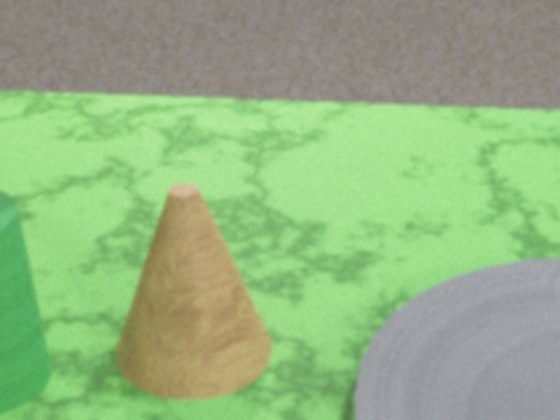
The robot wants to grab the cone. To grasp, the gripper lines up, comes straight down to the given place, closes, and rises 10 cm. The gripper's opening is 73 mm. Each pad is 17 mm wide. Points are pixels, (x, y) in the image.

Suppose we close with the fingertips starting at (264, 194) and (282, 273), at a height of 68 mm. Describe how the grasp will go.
The fingers miss it, and close on air.
